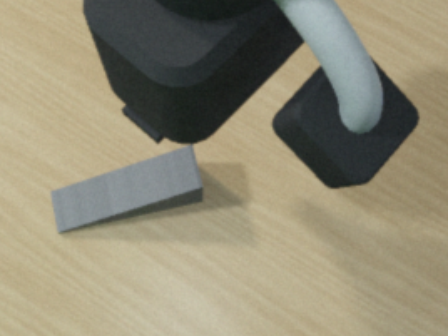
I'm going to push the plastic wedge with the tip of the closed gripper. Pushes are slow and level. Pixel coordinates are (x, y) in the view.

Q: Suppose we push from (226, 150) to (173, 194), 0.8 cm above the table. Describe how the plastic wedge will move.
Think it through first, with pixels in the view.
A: In the view, it goes mostly left.
The center of mass is at (145, 188).
The push's line passes below the center of mass.
Pushing left, below the center of mass, turns it clockwise.
Answer: It slides, and turns clockwise by about 10° (seen from above).
